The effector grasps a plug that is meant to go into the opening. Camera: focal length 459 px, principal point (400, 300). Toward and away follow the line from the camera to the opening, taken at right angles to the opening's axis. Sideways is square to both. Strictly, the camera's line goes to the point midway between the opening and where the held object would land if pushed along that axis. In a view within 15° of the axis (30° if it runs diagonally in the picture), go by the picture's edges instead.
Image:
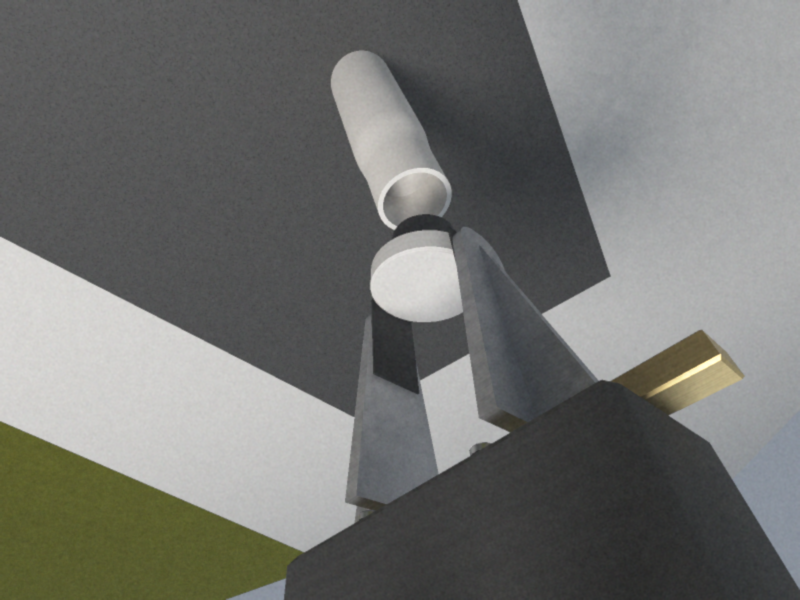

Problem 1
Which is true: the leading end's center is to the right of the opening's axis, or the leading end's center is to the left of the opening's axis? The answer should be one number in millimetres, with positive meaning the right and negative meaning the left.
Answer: -2.6
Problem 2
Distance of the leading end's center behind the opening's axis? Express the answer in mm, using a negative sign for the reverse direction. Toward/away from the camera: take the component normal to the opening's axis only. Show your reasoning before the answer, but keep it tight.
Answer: Leading end at (424, 238), opening at (415, 201)
Gap along the axis ≈ 26.4 mm
Pushed straight in, it lands at (405, 196)
Its miss has a component of 9.1 px toward the viewer
Scale that way ≈ 2.01 px/mm
Offset = 9.1 / 2.01 = 4.5 mm
=> -4.5
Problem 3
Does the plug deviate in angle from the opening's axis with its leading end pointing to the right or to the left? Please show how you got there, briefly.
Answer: Leading end at (424, 238)
20 mm back along its center line: (426, 280)
If it were straight, that would be at (440, 277)
The difference has a component of 14.3 px to the left
At about 3.06 px/mm, that's 14.3 / 3.06 = 4.7 mm
Its back end leans asin(4.7 / 20) = 14° that way, so its leading end points to the right
=> right
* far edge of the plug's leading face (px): (433, 259)
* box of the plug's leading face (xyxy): [392, 214, 455, 261]
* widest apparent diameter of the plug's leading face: 64 px
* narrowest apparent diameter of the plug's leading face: 47 px
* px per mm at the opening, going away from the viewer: 2.0
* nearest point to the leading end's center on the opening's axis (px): (434, 244)
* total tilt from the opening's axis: 14°
